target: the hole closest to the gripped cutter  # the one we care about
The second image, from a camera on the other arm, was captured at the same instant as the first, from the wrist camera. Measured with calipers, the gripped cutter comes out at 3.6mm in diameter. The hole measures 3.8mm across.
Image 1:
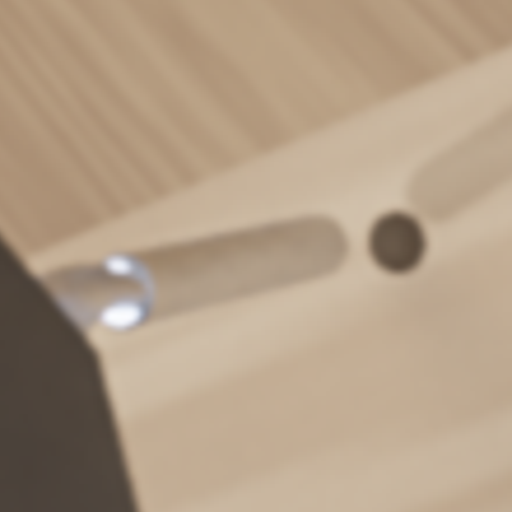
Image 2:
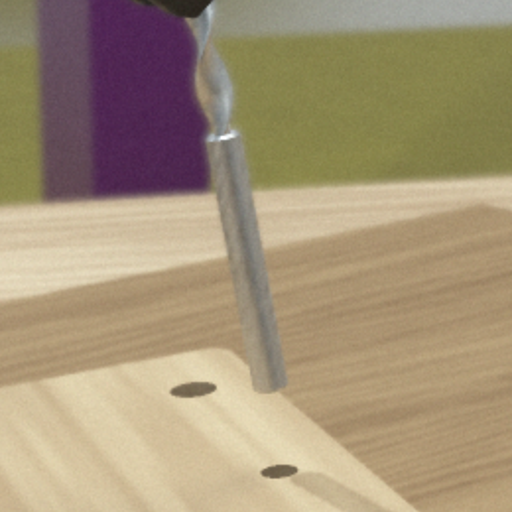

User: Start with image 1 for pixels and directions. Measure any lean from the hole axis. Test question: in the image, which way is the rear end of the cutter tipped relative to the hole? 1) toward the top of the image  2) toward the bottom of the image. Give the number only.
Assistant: 2
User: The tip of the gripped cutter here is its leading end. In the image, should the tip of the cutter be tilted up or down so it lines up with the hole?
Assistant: down
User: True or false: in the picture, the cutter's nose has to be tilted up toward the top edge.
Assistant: False
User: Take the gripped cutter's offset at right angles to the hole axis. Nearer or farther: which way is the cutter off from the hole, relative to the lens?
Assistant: Farther
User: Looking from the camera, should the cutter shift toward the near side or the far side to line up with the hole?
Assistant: Near side
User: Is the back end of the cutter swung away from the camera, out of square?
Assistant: Yes
